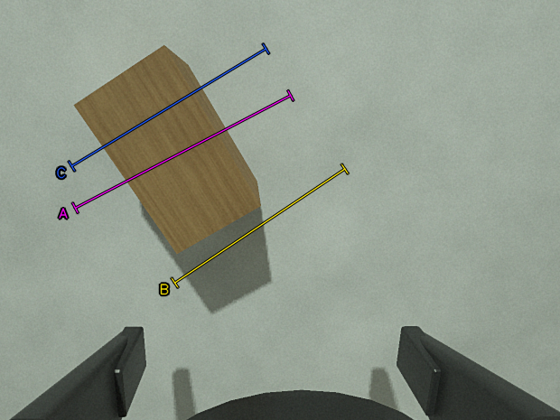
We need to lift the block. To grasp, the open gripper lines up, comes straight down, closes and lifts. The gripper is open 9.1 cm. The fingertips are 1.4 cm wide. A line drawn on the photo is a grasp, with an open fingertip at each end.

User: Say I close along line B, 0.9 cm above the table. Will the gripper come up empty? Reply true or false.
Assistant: true
